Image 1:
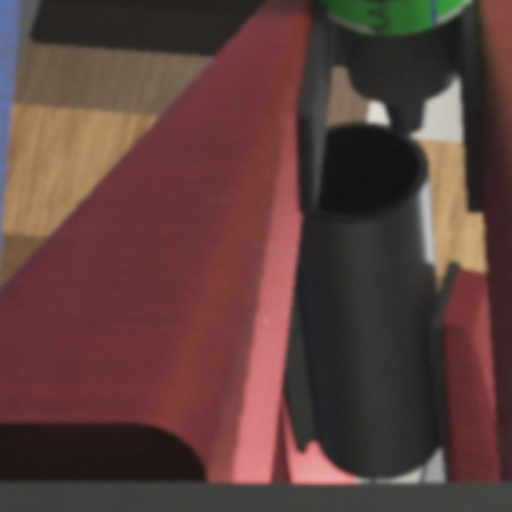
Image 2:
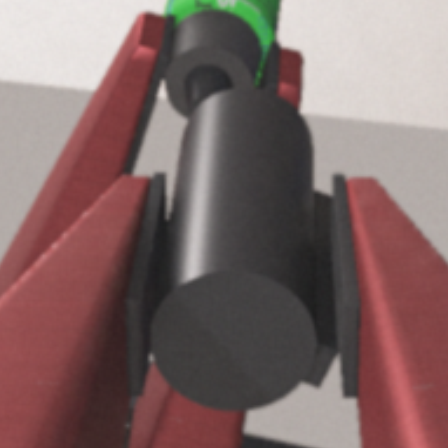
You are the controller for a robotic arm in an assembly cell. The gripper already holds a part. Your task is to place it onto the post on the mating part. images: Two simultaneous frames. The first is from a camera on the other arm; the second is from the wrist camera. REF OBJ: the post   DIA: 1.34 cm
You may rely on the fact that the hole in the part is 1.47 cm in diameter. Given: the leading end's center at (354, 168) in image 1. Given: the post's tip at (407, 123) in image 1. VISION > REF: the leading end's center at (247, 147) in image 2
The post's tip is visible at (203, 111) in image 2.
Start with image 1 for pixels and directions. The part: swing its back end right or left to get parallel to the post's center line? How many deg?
0.5 deg right
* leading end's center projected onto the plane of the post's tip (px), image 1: (350, 127)
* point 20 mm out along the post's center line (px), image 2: (187, 192)
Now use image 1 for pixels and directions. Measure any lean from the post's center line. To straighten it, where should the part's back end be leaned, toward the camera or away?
It should be leaned toward the camera.
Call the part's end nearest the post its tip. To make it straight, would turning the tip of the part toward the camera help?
No
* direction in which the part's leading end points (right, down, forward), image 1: [-0.05, -0.83, -0.55]
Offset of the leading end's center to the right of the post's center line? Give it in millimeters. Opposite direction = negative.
-6.4
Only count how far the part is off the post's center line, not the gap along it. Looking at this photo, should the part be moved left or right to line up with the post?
It should be moved right.
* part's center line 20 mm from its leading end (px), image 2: (241, 224)
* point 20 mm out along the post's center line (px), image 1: (419, 261)
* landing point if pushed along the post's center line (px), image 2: (250, 125)
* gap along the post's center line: 5.8 mm
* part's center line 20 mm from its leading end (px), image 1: (367, 292)
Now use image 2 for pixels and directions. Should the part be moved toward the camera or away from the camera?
toward the camera
